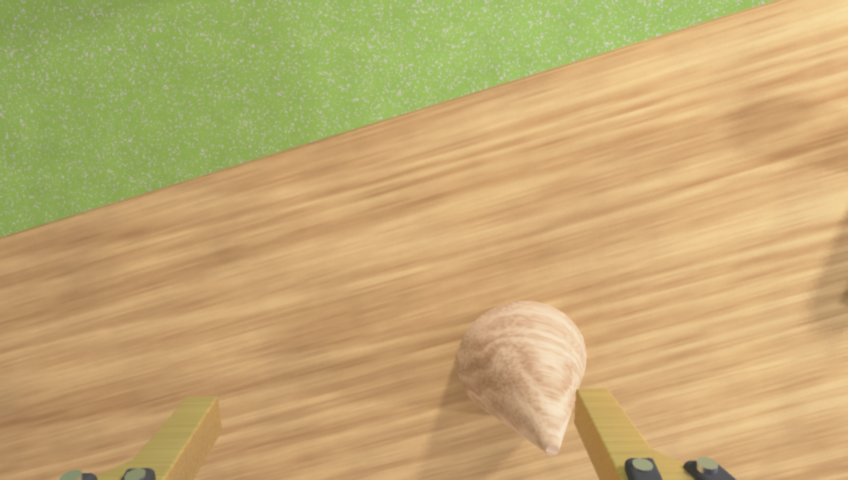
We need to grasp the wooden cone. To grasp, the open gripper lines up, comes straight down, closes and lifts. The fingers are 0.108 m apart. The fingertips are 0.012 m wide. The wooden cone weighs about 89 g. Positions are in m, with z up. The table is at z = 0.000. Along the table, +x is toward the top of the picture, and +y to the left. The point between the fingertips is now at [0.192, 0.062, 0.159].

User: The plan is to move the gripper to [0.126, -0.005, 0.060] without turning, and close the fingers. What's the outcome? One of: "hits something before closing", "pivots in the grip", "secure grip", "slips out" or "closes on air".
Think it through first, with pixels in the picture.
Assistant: Open fingertips: [433, 420] and [648, 415]
Their height above the table: 0.060 m
Way in: clear.
The fingers overlap it by 0.025 m from their tips.
Width at the pads: 0.026 m
Once gripped, the pads press on it about 25° from head-on.
Weight: about 89 g
Center of mass: [528, 380], 0.000 m horizontally from the middle of where it's gripped
The pads can hold that.
Answer: secure grip
